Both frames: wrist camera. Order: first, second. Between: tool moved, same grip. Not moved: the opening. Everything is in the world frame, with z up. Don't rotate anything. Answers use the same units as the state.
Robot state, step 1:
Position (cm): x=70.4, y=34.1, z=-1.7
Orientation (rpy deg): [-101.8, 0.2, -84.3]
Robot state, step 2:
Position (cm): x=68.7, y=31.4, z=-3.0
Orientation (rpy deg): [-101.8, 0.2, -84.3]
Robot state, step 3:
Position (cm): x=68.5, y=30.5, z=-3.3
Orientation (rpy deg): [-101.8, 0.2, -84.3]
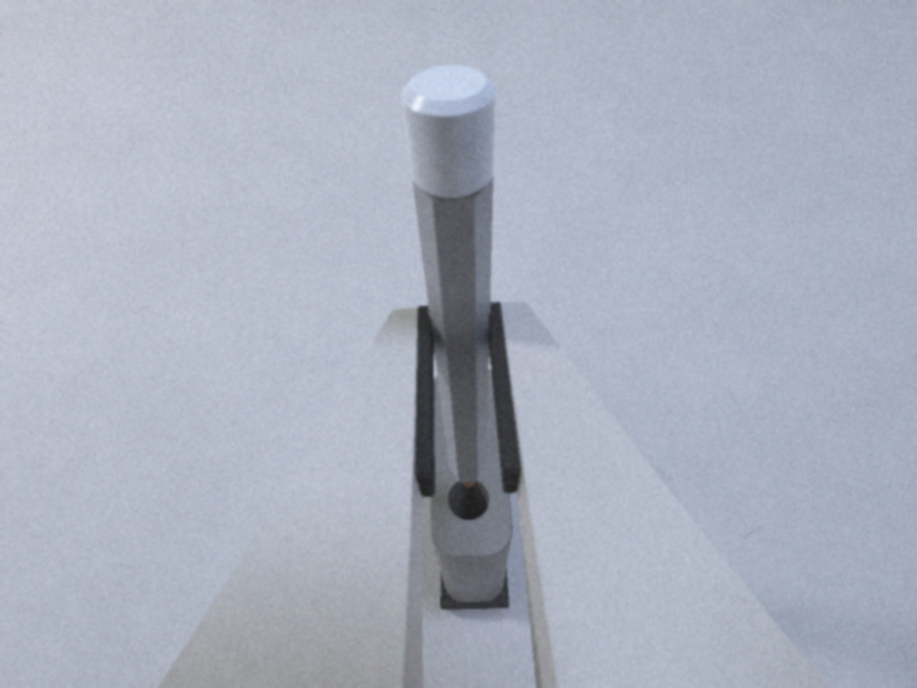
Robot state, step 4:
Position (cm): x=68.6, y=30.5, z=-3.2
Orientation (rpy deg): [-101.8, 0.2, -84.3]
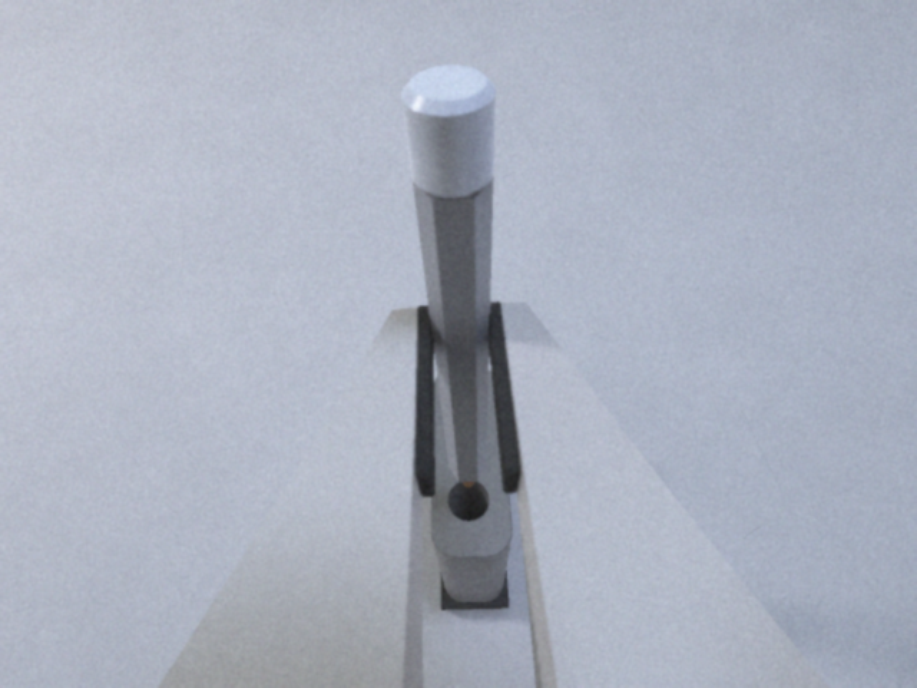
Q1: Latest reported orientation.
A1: [-101.8, 0.2, -84.3]

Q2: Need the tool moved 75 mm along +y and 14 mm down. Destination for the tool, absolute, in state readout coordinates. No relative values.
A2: x=68.6, y=38.0, z=-4.6
